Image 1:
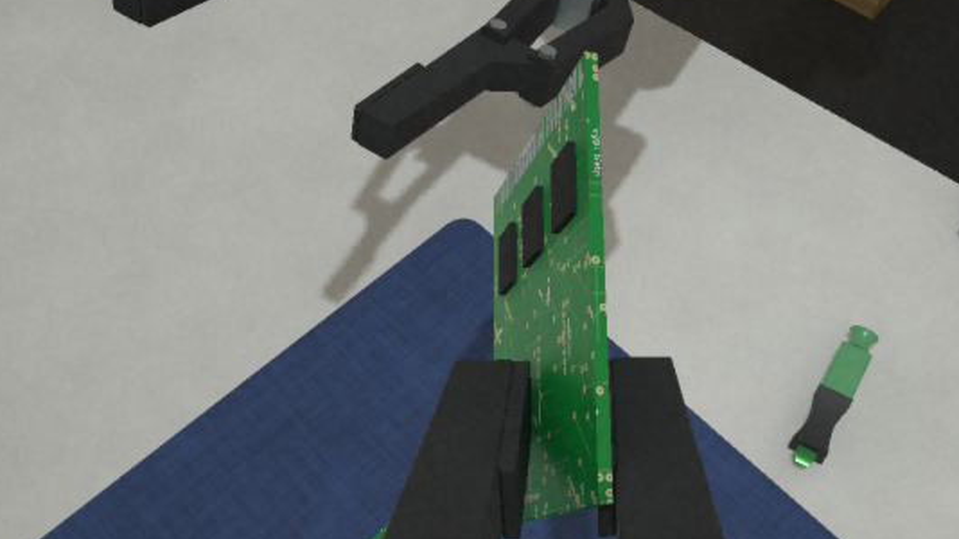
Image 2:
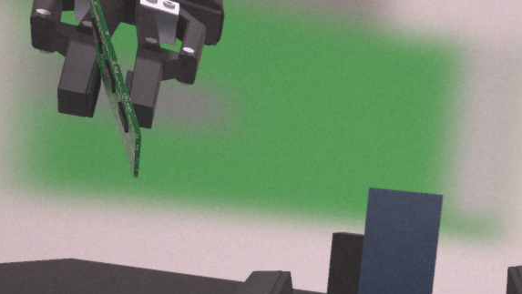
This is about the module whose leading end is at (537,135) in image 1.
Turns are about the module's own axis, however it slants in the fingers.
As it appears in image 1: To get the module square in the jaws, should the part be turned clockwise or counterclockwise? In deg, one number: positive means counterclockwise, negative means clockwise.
20

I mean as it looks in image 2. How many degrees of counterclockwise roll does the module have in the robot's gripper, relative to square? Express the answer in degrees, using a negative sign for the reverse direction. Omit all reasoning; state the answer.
20

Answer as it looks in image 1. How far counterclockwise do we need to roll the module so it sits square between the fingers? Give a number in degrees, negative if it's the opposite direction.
20
